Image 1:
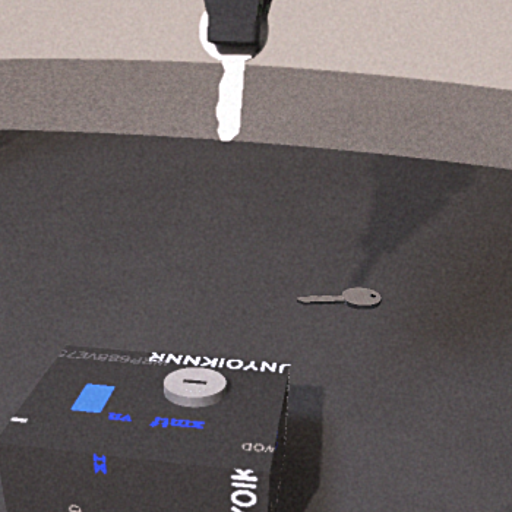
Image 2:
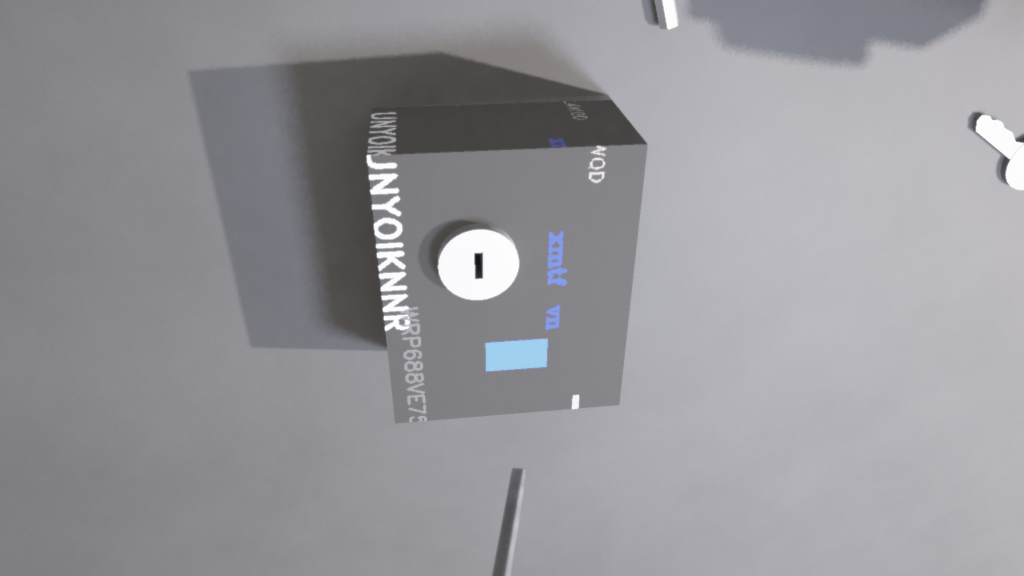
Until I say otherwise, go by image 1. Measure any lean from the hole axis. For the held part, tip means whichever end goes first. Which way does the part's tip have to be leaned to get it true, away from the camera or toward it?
Away
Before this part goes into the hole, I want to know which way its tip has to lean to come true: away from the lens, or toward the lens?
Away from the lens
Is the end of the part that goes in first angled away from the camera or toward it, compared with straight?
toward
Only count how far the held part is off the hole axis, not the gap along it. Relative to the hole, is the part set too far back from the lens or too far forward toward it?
Too far forward toward the lens, 1 mm.
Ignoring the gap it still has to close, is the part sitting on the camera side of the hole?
Yes
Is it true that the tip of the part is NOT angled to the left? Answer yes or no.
no
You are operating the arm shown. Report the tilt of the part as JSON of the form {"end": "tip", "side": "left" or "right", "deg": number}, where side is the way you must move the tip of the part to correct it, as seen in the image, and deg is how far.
{"end": "tip", "side": "right", "deg": 3}
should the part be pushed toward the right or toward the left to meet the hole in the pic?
toward the left
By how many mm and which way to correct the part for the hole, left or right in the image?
9 mm left
